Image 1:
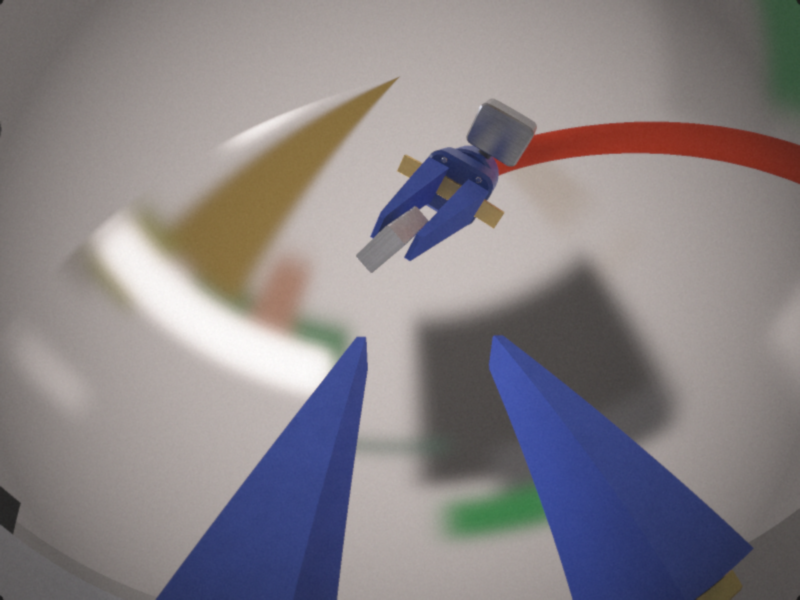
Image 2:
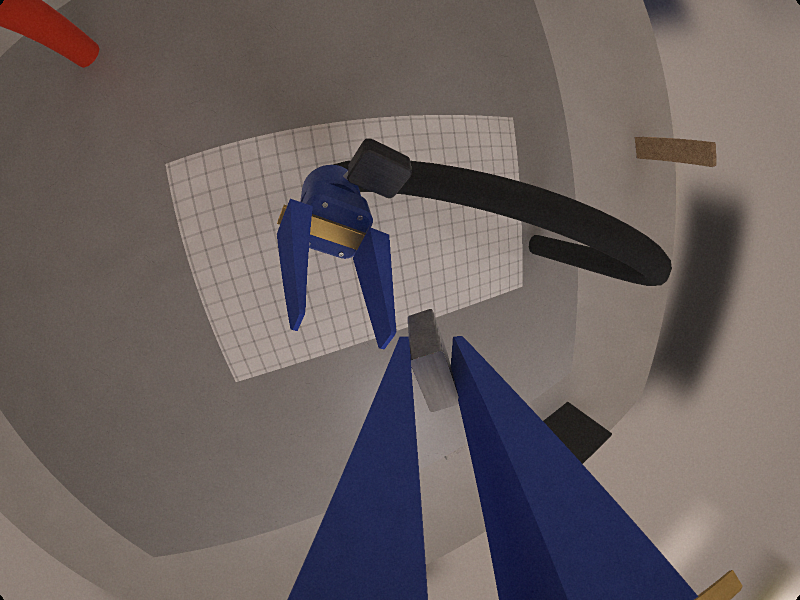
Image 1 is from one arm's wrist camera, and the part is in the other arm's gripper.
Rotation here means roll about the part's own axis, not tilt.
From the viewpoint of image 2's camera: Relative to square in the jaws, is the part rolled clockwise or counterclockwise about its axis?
Counterclockwise

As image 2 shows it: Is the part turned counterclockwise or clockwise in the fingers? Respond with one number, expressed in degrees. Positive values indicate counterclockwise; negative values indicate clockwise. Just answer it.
20

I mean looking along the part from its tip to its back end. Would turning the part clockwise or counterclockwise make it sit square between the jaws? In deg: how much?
20° counterclockwise

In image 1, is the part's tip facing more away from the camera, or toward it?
Toward

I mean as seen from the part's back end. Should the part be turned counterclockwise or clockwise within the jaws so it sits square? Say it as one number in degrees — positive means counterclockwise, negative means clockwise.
-20
